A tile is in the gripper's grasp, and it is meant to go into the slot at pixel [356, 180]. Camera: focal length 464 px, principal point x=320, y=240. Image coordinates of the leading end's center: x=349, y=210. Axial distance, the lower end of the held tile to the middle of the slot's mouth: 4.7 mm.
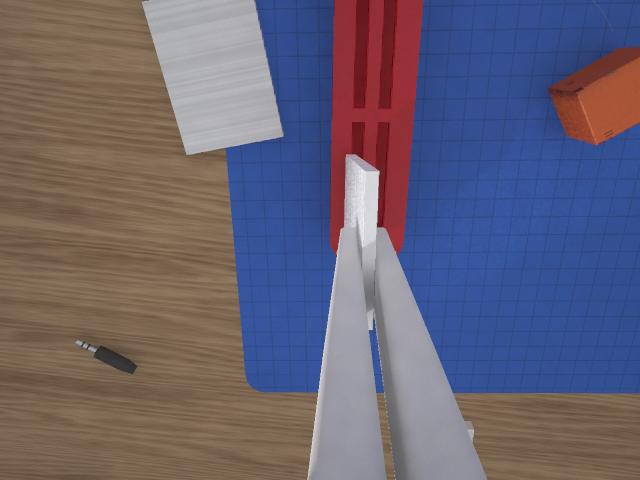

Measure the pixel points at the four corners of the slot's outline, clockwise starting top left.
x=353, y=123, x=363, y=123, x=359, y=233, x=349, y=233

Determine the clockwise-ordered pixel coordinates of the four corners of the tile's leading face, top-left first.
x=345, y=154, x=355, y=154, x=352, y=264, x=343, y=264

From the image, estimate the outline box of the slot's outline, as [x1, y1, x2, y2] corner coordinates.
[349, 123, 363, 233]

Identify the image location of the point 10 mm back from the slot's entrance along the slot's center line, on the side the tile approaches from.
x=357, y=185

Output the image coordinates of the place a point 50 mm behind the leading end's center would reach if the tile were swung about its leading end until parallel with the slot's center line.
x=354, y=251

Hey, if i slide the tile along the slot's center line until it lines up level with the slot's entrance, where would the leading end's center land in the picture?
x=348, y=207

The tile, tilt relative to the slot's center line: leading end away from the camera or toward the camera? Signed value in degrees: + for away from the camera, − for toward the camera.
6

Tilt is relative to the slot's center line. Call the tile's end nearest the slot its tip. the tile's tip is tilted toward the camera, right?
no

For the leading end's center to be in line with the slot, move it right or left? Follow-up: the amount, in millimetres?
right, 6 mm

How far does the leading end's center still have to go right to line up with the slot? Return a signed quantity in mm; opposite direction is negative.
6

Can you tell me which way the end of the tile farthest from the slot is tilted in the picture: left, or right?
Right

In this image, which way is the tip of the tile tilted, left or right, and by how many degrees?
Left, 4 degrees

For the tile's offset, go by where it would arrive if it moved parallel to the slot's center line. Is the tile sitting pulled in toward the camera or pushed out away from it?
Pushed out away from the camera, 13 mm.

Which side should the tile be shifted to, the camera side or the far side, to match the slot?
The camera side, 13 mm.
